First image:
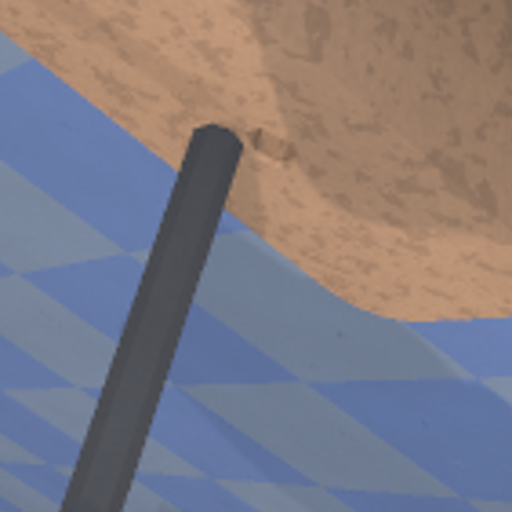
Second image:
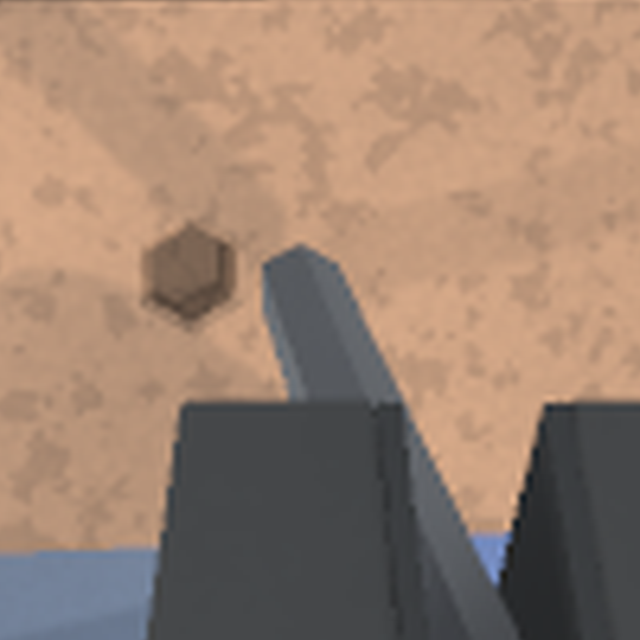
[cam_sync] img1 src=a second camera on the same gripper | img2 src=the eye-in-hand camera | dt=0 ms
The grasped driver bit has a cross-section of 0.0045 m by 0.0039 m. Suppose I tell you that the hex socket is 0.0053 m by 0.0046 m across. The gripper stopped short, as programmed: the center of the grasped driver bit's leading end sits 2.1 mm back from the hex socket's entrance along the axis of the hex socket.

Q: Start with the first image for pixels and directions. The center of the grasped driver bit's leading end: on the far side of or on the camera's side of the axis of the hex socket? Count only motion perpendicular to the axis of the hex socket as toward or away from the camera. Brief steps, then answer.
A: The first image: tip at (219, 134), hex socket at (270, 149)
The second image: tip at (299, 284), hex socket at (193, 275)
Let g be the gap along the axis, d the offset away from the first image's camera, and s the offset to the right in the first image
s ≈ -4.4 mm
In the first image it looks 0.7 mm out along the axis: 0.89 g + 0.45 d + 0.01 s = 0.7
In the second image it looks 3.7 mm out along the axis: 0.27 g - 0.95 d - 0.14 s = 3.7
Solving: g = 2.2 mm, d = -2.6 mm
=> Camera's side
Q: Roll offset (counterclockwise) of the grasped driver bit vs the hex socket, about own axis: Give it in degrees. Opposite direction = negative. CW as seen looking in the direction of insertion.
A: 0
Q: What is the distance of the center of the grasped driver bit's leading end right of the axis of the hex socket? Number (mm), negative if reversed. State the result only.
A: -4.4
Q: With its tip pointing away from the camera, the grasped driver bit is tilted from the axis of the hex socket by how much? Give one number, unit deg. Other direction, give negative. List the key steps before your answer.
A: If it were straight, the grasped driver bit would be seen about 63° from end-on
It's seen about 66° from end-on
Its tail end leans 66 - 63 = 3° away from the camera, so its tip points towards the camera
=> -3
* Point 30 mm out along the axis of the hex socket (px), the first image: (125, 458)
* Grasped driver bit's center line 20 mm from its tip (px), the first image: (145, 351)
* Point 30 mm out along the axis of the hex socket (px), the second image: (319, 438)
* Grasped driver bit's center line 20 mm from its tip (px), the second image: (341, 393)
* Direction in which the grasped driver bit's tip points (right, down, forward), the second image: [0.00, -0.16, 0.99]
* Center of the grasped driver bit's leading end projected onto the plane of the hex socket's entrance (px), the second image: (290, 275)
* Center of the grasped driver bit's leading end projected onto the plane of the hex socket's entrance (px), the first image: (229, 114)
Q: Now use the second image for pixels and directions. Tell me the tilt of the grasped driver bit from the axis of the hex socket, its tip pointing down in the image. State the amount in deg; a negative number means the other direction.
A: -1
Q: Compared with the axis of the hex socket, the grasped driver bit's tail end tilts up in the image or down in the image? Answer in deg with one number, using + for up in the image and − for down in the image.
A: -1
